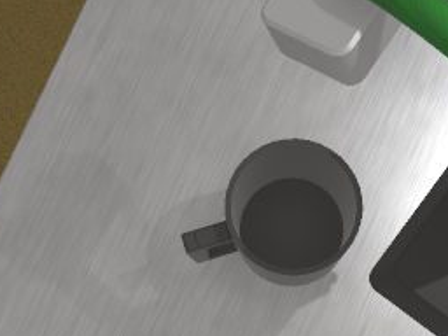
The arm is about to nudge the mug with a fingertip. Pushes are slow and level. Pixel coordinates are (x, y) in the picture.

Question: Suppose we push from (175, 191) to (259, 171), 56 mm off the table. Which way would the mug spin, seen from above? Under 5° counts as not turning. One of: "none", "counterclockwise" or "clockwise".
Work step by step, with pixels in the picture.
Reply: In the picture, it goes mostly right.
The center of mass is at (283, 223).
The push's line passes above the center of mass.
Pushing right, above the center of mass, turns it clockwise.
Answer: clockwise
